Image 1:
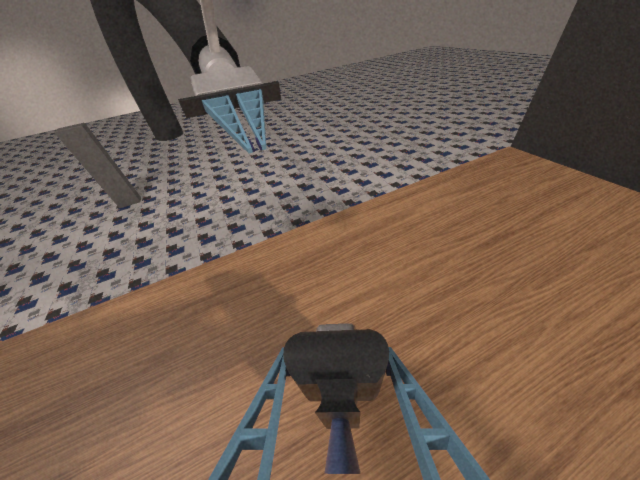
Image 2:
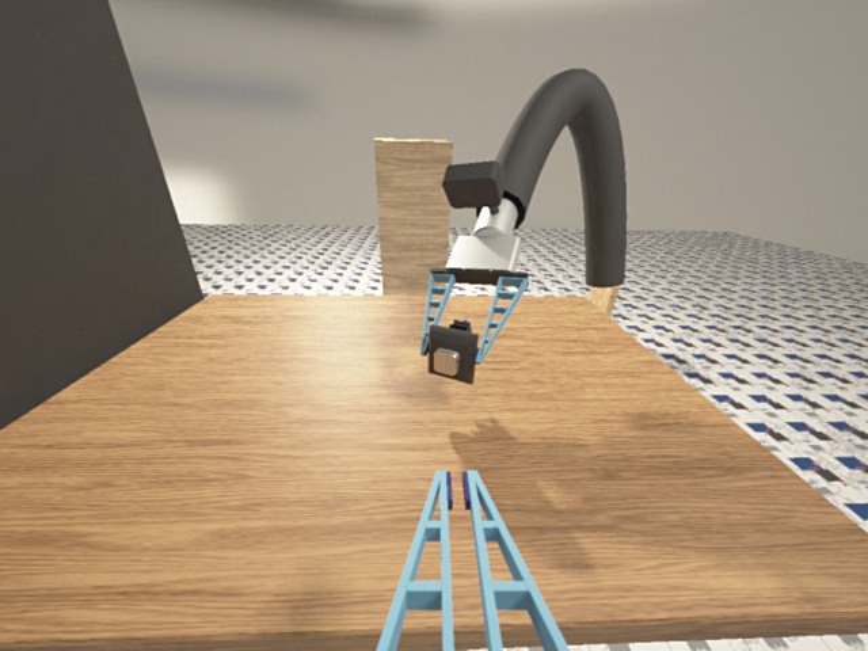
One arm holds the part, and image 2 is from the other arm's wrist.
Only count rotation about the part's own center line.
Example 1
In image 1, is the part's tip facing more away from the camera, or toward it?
away
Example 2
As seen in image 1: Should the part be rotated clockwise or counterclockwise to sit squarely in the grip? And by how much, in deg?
clockwise, 5.9 degrees
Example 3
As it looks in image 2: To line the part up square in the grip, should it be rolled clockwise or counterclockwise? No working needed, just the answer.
counterclockwise
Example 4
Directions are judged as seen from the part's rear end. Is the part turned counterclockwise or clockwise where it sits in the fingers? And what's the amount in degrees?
counterclockwise, 5.9 degrees
